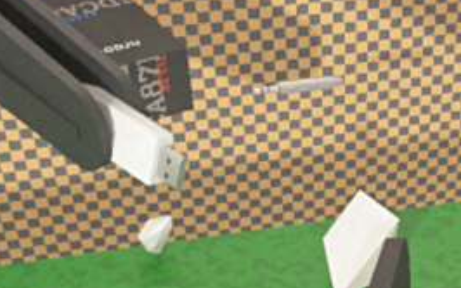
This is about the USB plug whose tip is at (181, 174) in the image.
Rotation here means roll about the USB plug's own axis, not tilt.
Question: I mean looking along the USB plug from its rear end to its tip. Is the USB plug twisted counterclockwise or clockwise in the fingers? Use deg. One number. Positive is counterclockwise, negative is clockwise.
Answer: 16
